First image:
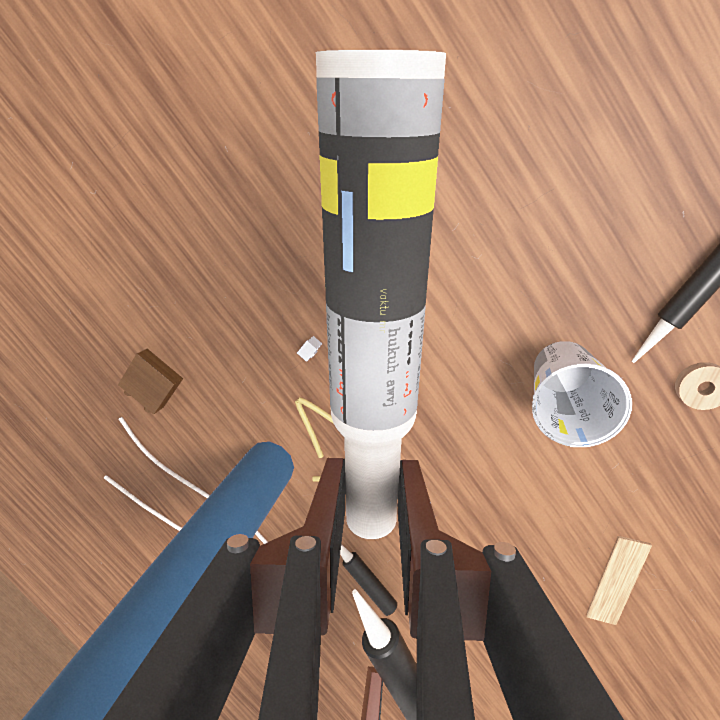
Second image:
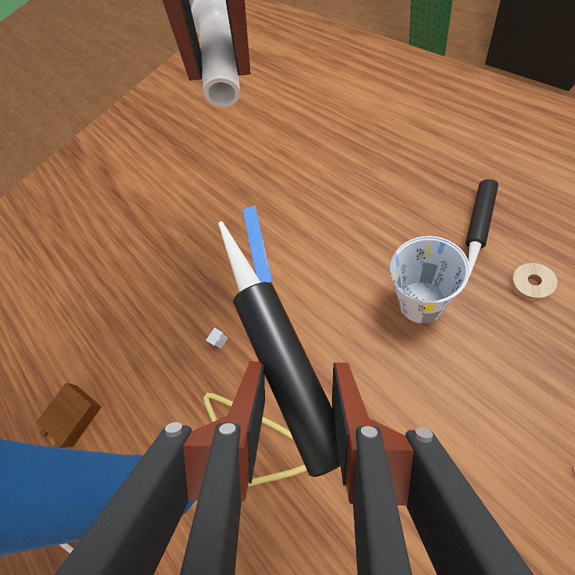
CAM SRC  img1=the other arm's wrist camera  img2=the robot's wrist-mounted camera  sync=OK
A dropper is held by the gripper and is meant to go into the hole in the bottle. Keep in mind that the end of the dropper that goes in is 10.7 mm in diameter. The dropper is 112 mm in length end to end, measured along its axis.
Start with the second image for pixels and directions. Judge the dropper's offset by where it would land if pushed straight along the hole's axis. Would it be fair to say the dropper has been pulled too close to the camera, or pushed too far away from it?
pushed
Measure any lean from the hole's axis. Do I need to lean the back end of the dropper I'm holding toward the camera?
No.
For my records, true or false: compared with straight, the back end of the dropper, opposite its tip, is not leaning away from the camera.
True
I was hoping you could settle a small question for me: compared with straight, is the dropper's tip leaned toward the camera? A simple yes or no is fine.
No
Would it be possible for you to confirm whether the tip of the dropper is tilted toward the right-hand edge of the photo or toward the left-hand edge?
It is tilted toward the left-hand edge.
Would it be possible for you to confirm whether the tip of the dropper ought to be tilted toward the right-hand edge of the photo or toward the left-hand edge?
It ought to be tilted toward the right-hand edge.
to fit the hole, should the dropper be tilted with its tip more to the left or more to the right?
right
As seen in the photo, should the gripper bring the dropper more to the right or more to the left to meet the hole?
It should bring it more to the right.
